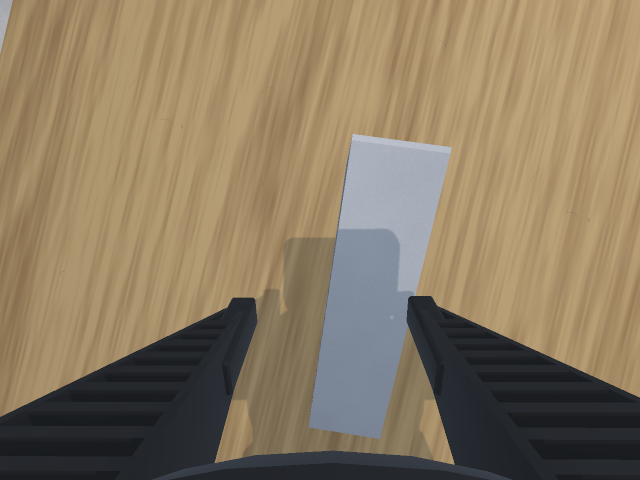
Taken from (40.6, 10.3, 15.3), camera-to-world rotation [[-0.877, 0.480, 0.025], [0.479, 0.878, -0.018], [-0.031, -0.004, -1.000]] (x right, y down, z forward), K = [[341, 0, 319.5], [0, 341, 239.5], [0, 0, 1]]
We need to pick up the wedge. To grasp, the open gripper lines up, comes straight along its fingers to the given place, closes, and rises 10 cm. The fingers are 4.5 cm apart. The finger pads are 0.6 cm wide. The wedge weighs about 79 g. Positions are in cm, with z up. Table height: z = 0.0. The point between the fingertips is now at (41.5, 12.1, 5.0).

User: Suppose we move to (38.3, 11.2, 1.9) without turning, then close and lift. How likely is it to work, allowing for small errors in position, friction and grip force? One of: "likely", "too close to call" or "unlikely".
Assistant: too close to call

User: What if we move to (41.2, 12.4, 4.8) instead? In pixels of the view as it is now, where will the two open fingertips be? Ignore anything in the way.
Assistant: (271, 310) and (417, 309)

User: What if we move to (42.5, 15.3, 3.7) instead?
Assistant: (284, 397) and (417, 397)

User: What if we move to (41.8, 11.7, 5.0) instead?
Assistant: (242, 300) and (392, 298)

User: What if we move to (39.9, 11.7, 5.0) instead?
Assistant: (298, 271) and (449, 270)
